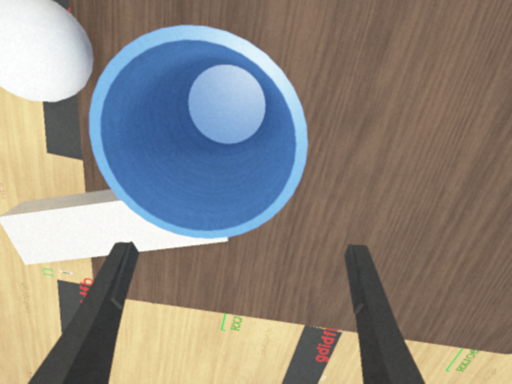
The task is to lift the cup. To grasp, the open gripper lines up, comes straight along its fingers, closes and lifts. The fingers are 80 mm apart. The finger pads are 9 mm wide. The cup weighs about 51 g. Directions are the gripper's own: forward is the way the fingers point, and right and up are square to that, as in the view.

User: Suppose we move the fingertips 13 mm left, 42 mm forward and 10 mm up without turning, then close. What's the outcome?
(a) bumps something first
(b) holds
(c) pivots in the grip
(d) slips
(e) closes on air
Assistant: b

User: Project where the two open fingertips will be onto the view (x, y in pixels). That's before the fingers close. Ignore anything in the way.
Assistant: (126, 152) and (305, 153)

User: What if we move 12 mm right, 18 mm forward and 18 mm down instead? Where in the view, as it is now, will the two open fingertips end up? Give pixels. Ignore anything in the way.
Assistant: (185, 232) and (359, 234)

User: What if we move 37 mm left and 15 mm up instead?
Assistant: (18, 222) and (245, 225)

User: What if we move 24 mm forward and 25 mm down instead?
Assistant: (166, 229) and (327, 230)
